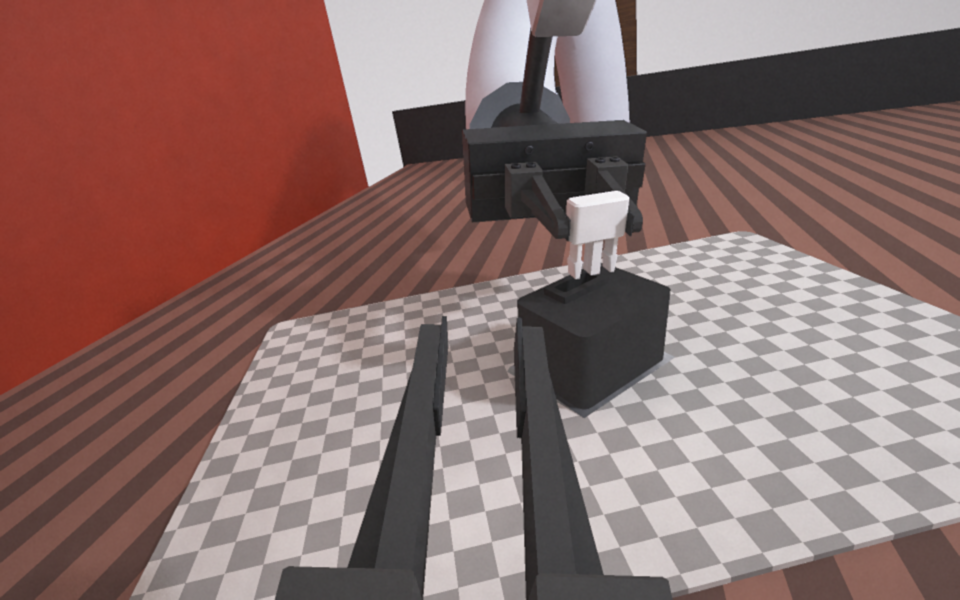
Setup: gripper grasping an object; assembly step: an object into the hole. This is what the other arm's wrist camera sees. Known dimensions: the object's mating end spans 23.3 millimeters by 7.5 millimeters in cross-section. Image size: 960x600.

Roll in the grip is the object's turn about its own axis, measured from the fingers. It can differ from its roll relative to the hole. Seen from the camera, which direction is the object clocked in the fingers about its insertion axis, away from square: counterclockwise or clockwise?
counterclockwise
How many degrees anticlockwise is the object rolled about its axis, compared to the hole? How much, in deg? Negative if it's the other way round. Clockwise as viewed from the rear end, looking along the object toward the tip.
-18
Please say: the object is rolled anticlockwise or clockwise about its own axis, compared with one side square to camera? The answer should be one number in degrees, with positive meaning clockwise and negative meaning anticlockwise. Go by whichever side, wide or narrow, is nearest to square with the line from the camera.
-32
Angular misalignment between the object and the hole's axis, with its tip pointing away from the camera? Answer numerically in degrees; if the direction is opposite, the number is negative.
2
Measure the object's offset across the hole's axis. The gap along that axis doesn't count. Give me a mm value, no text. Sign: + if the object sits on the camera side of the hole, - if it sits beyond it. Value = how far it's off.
10
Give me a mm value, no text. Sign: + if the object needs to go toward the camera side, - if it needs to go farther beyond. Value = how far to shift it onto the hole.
-10
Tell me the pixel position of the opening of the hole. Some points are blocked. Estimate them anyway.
(576, 281)
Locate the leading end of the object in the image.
(591, 271)
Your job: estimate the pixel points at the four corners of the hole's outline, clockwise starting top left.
(553, 287), (586, 271), (598, 276), (565, 292)
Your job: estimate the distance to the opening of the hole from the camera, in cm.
25.5 cm
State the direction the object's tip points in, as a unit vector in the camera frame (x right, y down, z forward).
[0.03, 0.85, 0.52]
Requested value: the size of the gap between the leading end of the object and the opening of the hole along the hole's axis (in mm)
11
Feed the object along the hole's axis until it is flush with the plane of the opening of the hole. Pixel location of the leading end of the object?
(590, 290)
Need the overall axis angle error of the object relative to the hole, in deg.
4
